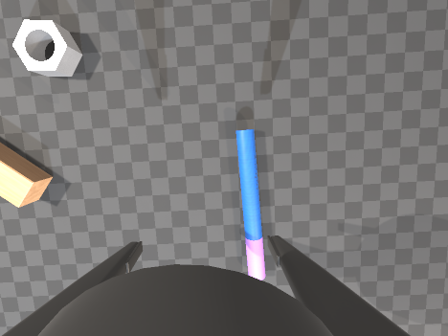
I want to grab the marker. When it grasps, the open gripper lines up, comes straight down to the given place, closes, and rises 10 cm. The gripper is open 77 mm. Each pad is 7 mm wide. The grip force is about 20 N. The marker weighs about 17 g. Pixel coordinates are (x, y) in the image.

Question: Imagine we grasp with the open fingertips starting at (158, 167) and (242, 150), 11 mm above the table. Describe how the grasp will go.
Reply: A finger hits the marker on the way in.
